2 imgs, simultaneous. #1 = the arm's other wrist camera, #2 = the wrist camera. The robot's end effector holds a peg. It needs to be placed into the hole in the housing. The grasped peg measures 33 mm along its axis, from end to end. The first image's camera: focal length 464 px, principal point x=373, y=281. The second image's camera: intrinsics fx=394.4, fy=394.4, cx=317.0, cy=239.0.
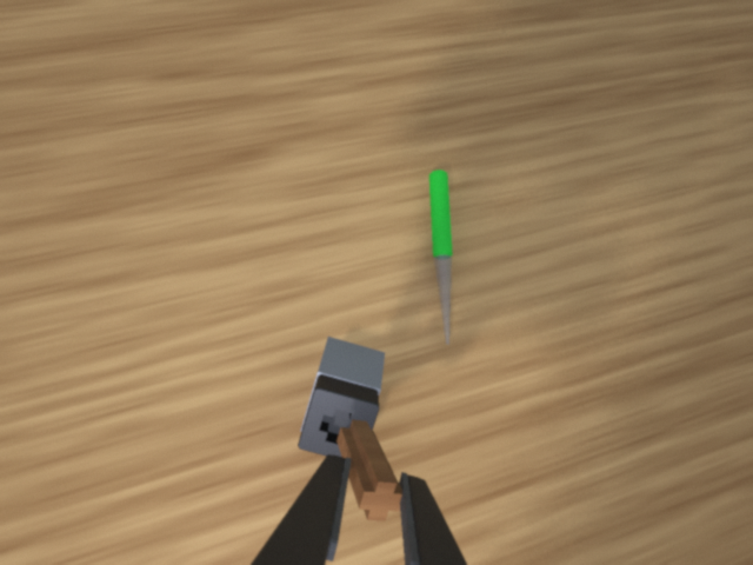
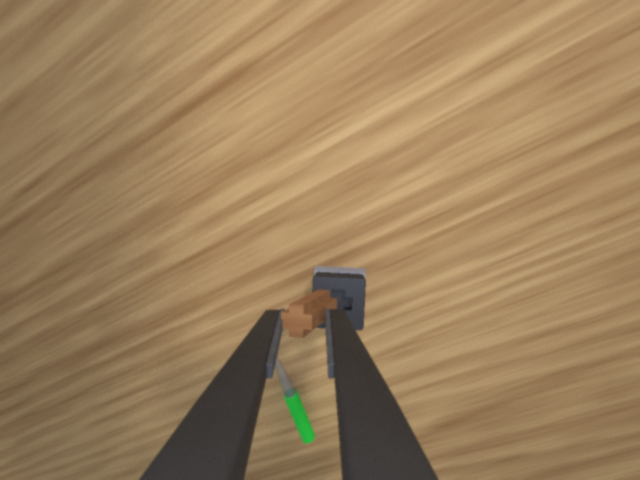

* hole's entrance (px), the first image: x=338, y=427
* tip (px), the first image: x=355, y=436
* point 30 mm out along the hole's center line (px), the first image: x=332, y=478
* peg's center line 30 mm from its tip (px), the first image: x=379, y=494
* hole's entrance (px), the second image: x=338, y=303
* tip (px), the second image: x=323, y=303
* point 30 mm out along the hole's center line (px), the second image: x=336, y=321
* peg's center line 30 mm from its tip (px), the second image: x=299, y=319
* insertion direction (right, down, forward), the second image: [0.07, -0.05, 1.00]
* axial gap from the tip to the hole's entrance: 2.5 mm
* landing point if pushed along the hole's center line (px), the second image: x=324, y=302
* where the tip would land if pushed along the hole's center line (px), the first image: x=355, y=432
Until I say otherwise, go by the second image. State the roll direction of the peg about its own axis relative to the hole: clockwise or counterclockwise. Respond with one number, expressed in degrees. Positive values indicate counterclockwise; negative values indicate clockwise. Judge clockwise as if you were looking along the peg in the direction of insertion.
2
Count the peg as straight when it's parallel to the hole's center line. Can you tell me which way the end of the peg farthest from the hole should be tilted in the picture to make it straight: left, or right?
Right
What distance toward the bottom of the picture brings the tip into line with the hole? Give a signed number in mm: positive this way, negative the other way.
0.4
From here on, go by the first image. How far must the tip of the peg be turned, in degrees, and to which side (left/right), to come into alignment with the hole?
14 degrees, right
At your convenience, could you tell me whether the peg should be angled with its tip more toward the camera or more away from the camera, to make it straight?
Away
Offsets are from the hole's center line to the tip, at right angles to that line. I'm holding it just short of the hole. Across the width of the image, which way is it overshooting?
To the right.
